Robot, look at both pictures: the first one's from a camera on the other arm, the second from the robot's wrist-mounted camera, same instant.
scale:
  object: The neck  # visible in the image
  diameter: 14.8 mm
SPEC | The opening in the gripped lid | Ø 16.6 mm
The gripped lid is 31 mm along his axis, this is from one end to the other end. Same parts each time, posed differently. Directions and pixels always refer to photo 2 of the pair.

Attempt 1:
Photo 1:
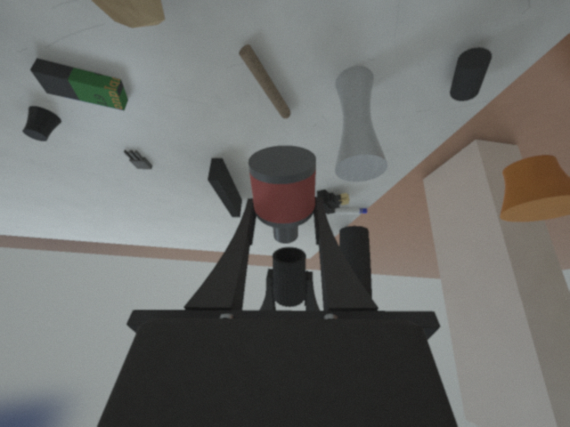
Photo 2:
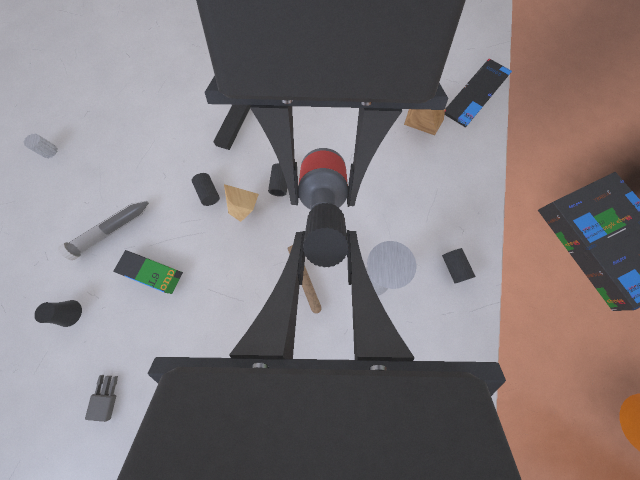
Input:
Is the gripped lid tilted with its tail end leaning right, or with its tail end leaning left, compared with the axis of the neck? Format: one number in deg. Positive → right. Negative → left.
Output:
0

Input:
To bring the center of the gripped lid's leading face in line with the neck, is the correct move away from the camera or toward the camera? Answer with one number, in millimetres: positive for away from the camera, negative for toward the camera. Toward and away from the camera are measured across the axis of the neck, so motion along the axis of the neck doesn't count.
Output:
4.2
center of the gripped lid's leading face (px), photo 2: (325, 220)
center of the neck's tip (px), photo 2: (322, 212)

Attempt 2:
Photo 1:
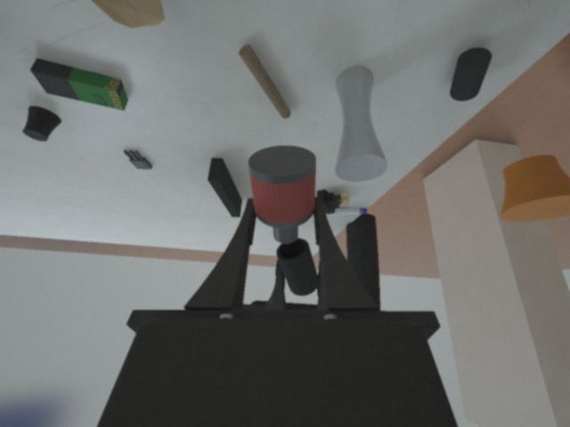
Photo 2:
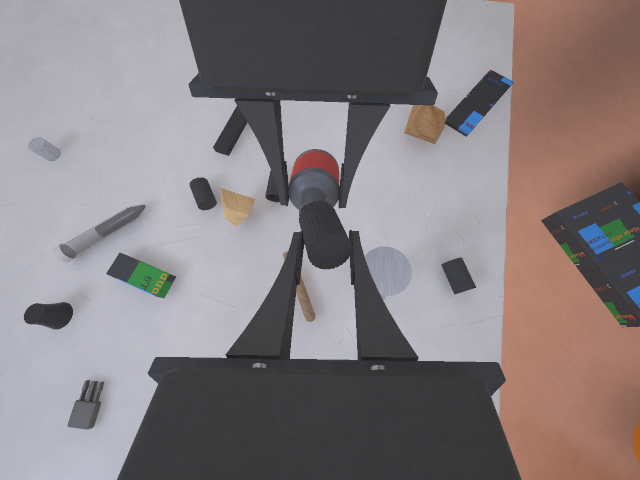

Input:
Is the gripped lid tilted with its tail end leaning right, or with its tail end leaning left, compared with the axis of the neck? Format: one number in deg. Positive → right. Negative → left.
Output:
13

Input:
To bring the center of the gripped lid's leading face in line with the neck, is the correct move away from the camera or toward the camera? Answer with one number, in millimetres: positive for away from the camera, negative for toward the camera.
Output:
3.2
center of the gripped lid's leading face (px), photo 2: (317, 217)
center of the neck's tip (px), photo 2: (311, 212)
